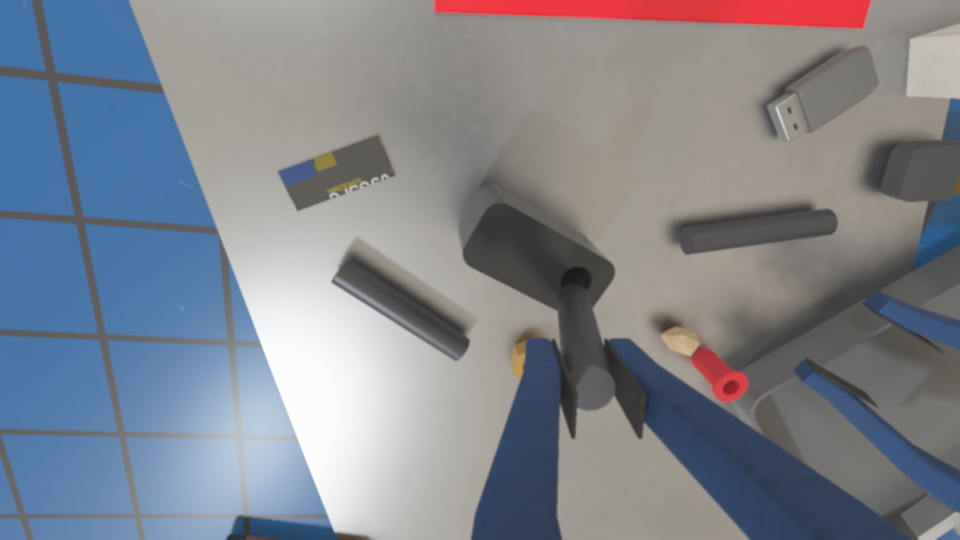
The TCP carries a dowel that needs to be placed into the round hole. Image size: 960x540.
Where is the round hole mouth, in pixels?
[576, 281]
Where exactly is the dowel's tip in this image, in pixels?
[573, 299]
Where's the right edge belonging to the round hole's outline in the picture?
[591, 280]
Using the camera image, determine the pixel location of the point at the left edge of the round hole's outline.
[560, 282]
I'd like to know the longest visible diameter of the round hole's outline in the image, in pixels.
33 px
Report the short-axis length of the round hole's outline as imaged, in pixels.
28 px
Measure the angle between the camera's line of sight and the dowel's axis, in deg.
19°
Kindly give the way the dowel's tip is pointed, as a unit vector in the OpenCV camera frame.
[0.13, -0.26, 0.96]
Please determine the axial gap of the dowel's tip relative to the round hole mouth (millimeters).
9 mm
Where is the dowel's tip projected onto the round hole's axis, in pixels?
[582, 290]
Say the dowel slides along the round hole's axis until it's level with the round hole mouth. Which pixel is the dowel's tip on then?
[566, 290]
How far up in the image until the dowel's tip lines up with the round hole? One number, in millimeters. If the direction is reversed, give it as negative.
4
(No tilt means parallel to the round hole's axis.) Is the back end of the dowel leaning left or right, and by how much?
Left, 13°
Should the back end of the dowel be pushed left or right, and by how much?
Right, 13°
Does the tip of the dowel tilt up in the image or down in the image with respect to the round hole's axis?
down
